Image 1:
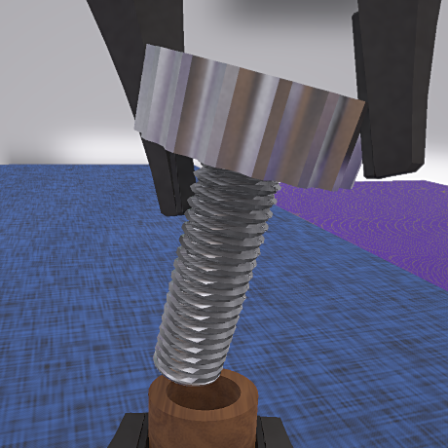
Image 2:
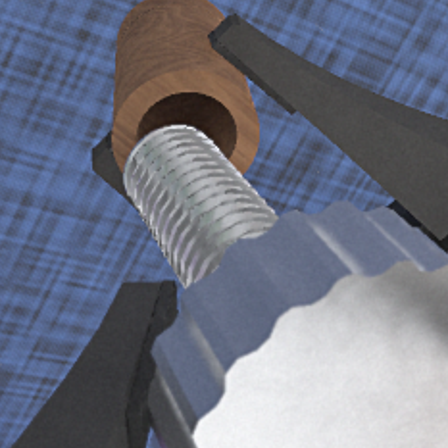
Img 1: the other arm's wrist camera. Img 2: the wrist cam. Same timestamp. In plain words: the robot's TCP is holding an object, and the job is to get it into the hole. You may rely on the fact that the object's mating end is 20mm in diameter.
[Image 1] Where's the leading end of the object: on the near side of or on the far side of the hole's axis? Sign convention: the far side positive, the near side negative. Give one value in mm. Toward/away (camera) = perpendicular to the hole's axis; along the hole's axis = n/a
1.2
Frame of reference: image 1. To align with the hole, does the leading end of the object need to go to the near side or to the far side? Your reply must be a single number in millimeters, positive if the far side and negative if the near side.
-1.2
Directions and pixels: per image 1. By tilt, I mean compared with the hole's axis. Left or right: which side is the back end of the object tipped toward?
Right
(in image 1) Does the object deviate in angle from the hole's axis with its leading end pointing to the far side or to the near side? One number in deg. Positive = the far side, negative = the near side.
12
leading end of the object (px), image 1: (187, 364)
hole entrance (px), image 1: (203, 390)
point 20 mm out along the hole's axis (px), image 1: (205, 323)
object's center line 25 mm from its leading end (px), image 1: (208, 287)
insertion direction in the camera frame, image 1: [-0.03, 0.96, 0.27]
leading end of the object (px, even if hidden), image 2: (169, 167)
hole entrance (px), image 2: (187, 137)
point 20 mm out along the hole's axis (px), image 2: (193, 187)
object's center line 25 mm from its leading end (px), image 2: (215, 230)
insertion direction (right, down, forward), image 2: [-0.19, -0.34, 0.92]
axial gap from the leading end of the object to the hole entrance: 7.2 mm
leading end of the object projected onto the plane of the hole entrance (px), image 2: (167, 150)
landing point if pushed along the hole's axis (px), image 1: (186, 387)
